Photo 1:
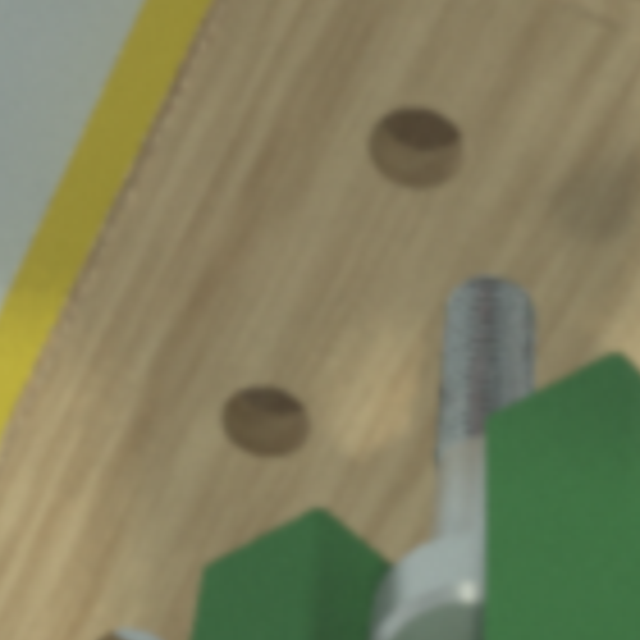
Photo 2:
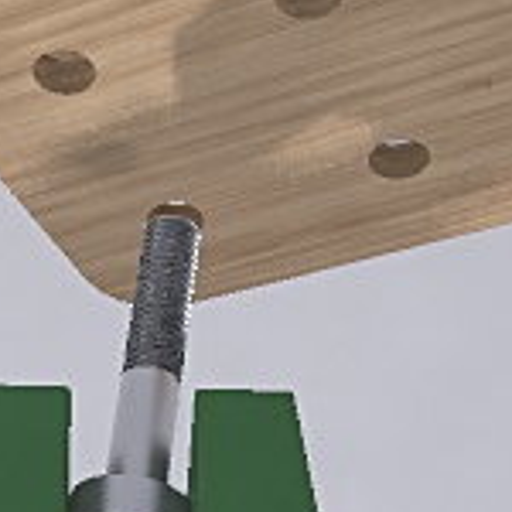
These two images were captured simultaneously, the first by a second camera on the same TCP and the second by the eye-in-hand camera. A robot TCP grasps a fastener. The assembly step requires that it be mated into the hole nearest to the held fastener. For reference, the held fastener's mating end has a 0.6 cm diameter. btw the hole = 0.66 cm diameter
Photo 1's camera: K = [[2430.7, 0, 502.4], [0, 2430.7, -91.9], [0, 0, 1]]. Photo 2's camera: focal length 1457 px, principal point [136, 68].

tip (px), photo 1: [490, 310]
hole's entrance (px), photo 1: [416, 148]
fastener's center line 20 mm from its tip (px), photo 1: [483, 496]
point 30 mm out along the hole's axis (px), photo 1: [354, 433]
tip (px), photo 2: [172, 230]
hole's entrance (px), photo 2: [175, 220]
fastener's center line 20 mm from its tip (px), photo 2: [148, 398]
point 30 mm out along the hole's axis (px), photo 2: [169, 461]
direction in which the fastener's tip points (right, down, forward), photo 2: [0.13, -0.72, 0.68]
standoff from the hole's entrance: 8.4 mm
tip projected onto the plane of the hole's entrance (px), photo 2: [174, 169]
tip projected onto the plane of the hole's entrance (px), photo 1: [501, 238]
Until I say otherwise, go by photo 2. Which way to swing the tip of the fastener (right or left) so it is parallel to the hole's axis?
left
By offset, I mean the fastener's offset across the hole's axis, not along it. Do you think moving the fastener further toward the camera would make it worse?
Yes
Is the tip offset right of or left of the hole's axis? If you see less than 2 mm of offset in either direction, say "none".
none
